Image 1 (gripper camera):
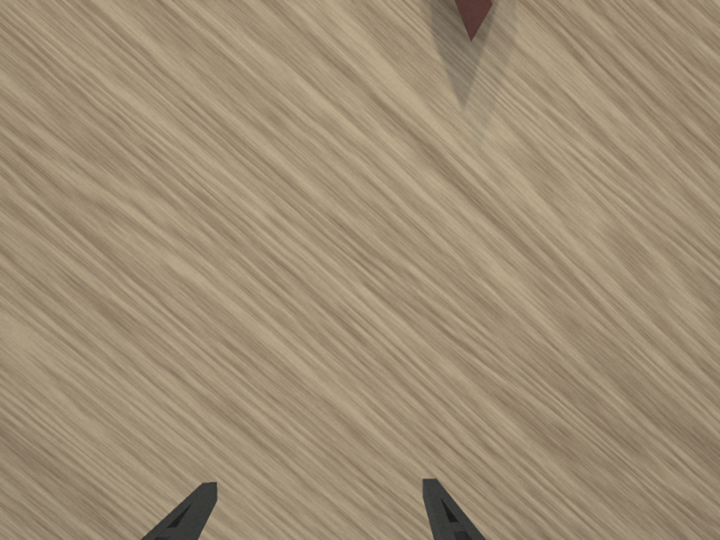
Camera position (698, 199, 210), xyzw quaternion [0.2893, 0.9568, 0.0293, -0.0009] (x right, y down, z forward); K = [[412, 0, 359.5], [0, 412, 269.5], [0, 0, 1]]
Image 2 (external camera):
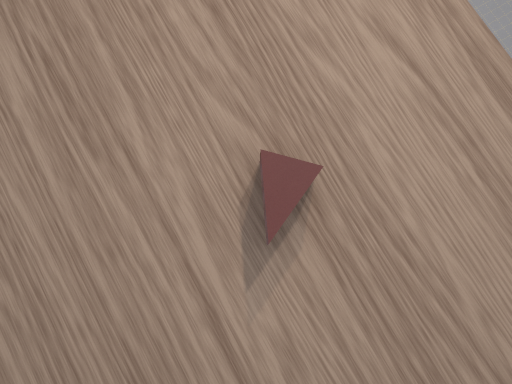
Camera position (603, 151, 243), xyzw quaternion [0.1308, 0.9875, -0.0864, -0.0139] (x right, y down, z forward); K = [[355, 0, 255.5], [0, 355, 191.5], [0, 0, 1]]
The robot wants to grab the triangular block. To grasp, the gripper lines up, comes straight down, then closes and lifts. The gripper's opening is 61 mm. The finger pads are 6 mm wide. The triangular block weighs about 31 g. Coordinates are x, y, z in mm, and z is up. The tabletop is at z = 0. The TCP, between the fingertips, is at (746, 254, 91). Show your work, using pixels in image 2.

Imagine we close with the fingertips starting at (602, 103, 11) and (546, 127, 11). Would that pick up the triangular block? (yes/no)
Open fingertips: (236, 184) and (327, 197)
Their height above the table: 11 mm
Way in: clear.
The fingers overlap it by 21 mm from their tips.
Width at the pads: 29 mm
Once gripped, the pads press on it about 20° from head-on.
Weight: about 31 g
Center of mass: (282, 190), 1 mm horizontally from the middle of where it's gripped
The pads can hold that.
Answer: yes
